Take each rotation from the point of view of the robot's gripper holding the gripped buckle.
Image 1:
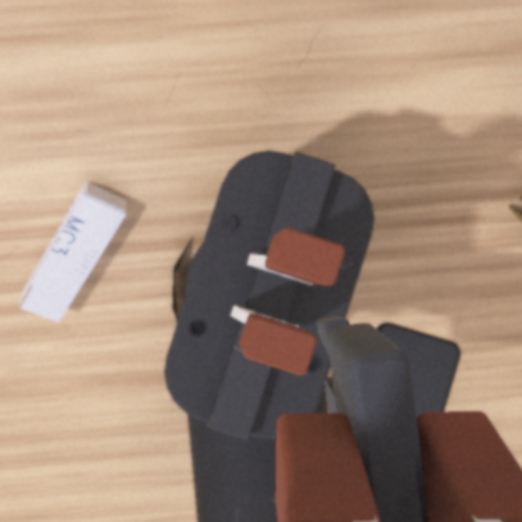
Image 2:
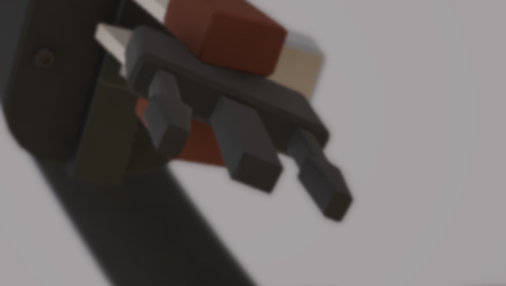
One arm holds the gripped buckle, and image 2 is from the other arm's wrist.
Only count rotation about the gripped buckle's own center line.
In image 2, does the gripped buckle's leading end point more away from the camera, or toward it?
toward
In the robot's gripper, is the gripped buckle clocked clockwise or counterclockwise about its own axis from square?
counterclockwise
